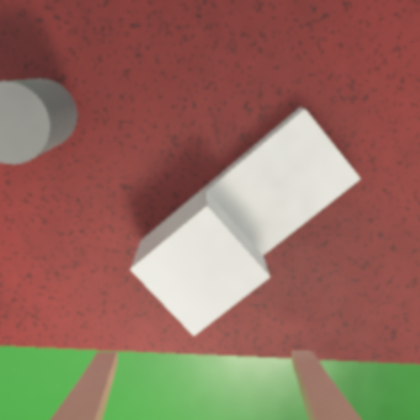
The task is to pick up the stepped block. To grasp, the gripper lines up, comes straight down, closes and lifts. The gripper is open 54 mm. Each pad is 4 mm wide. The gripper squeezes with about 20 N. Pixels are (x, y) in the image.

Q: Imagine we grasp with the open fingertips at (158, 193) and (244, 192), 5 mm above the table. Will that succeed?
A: No
